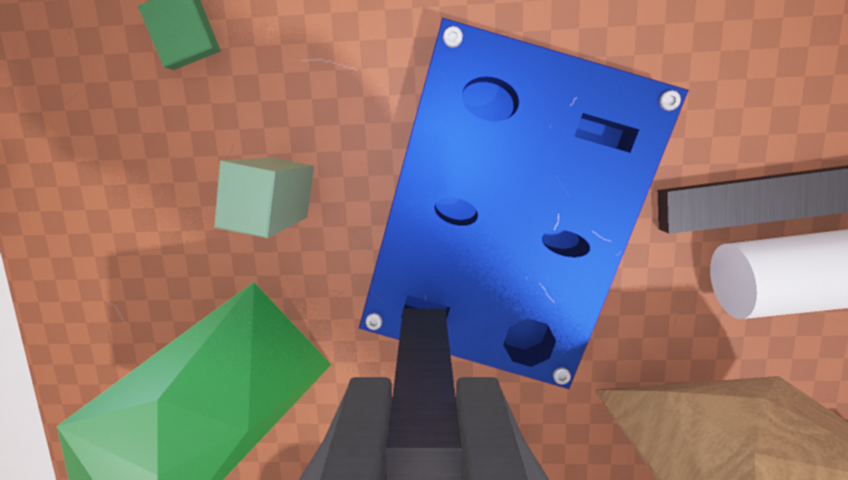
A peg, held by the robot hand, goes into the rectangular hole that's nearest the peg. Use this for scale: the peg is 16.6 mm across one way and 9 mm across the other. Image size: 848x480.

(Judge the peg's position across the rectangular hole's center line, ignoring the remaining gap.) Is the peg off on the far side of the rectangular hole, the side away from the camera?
Yes
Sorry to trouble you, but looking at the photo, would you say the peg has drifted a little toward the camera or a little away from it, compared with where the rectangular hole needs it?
away
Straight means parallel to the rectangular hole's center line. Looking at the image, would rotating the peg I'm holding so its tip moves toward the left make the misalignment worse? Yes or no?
Yes
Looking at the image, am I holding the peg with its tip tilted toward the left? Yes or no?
Yes
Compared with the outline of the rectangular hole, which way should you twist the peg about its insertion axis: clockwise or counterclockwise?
Twist it clockwise.
